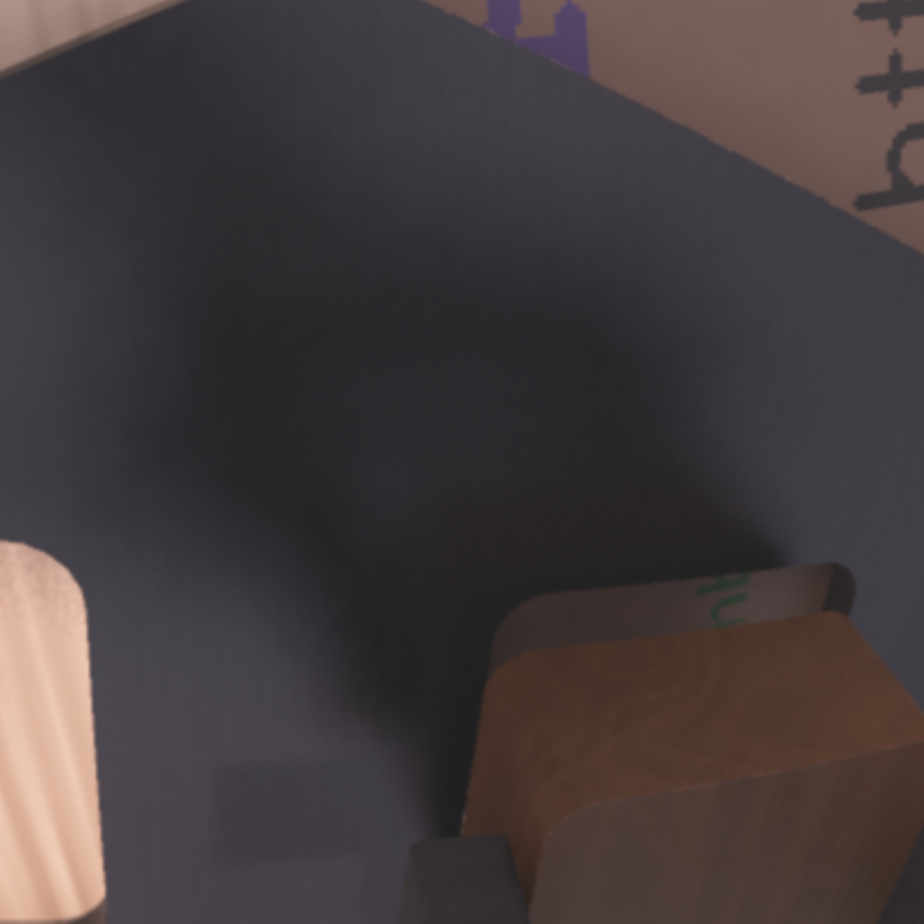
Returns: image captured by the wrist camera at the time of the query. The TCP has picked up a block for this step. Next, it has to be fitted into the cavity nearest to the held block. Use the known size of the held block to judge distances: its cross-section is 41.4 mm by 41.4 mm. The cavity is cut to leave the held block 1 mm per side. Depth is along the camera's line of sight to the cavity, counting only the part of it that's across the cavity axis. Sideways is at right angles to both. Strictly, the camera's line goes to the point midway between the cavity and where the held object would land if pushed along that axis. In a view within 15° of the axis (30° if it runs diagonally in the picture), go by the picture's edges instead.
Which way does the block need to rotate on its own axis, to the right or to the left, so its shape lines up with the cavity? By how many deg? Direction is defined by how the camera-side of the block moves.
1 degree right
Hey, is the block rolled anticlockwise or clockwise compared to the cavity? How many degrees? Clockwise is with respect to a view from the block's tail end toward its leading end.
1 degree anticlockwise
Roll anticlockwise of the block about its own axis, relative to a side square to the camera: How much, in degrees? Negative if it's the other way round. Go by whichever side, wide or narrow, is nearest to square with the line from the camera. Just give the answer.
-29
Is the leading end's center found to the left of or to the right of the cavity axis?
Left
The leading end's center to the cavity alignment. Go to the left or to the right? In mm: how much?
3.0 mm right
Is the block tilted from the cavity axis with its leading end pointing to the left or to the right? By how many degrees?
1 degree right
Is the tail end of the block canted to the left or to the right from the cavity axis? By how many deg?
1 degree left
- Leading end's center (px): (650, 782)
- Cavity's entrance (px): (657, 737)
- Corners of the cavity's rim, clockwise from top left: (499, 597), (866, 556), (772, 838), (449, 890)
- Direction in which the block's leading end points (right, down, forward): [-0.06, -0.34, 0.94]
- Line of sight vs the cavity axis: 48 degrees
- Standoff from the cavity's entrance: 6.5 mm
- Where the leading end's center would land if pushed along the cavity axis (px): (630, 744)
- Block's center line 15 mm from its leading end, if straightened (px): (700, 879)
